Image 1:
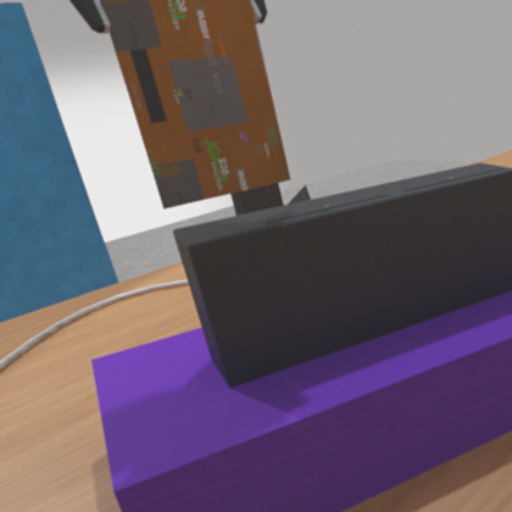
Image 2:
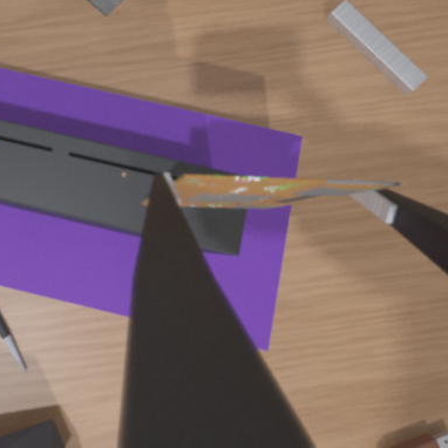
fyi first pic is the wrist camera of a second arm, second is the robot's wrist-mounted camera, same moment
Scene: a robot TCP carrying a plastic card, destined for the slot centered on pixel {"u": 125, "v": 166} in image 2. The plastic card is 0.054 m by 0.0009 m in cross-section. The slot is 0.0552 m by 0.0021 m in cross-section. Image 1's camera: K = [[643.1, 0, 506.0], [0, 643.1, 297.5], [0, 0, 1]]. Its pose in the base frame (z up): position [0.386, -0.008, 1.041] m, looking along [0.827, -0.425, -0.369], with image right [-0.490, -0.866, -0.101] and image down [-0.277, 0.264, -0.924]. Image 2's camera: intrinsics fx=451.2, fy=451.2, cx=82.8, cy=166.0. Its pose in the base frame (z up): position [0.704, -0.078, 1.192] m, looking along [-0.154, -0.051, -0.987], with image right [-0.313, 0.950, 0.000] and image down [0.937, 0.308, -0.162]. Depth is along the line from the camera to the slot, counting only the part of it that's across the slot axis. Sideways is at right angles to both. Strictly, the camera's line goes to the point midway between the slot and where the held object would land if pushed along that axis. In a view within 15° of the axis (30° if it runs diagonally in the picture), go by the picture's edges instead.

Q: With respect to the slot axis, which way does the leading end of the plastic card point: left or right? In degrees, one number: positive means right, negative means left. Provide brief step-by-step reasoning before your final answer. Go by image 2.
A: Leading end at (202, 205)
50 mm back along its center line: (242, 194)
If it were straight, that would be at (242, 194)
The difference has a component of 0.0 px left
At about 3.04 px/mm, that's 0.0 / 3.04 = 0.0 mm
Its top leans asin(0.0 / 50) = 0° that way
Final answer: 0
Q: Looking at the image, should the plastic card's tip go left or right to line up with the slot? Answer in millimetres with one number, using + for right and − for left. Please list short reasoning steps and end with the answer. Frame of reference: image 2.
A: Leading end at (202, 205), slot at (125, 166)
Gap along the axis ≈ 12.4 mm
Pushed straight in, it lands at (195, 207)
Its miss has a component of 69.1 px right
Scale that way ≈ 2.13 px/mm
Offset = 69.1 / 2.13 = 32.4 mm
Final answer: -32.4
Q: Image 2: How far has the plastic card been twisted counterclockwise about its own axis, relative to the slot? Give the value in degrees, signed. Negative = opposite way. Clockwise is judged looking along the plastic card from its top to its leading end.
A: +11
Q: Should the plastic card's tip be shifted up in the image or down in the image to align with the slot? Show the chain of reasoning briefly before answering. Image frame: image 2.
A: Leading end at (202, 205), slot at (125, 166)
Gap along the axis ≈ 12.4 mm
Pushed straight in, it lands at (195, 207)
Its miss has a component of 41.2 px down in the image
Scale that way ≈ 2.12 px/mm
Offset = 41.2 / 2.12 = 19.4 mm
Final answer: up
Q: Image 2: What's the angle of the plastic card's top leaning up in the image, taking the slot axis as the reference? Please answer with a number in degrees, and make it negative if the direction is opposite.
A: 0
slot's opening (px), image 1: (330, 208)
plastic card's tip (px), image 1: (231, 193)
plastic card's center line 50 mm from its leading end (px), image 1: (197, 66)
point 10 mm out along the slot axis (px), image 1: (325, 185)
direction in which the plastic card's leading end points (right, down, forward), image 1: [0.10, 0.92, 0.37]
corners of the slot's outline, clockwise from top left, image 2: (69, 151), (182, 177), (181, 182), (68, 155)
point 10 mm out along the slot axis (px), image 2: (127, 163)
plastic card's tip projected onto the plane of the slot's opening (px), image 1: (238, 222)
